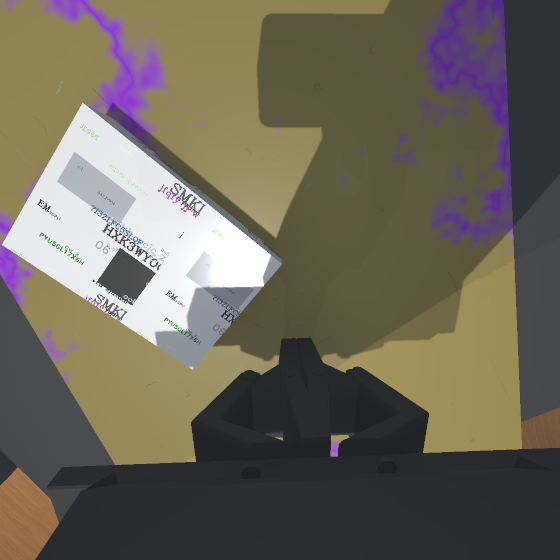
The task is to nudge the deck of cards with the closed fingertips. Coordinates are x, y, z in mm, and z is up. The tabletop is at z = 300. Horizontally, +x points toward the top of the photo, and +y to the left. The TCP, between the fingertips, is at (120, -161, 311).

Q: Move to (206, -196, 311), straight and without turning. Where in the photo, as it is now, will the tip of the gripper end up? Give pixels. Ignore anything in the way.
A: (383, 172)

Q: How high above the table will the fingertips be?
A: 11 mm

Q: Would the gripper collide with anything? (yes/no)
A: no

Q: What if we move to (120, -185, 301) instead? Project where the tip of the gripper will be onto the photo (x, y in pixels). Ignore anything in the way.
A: (339, 348)
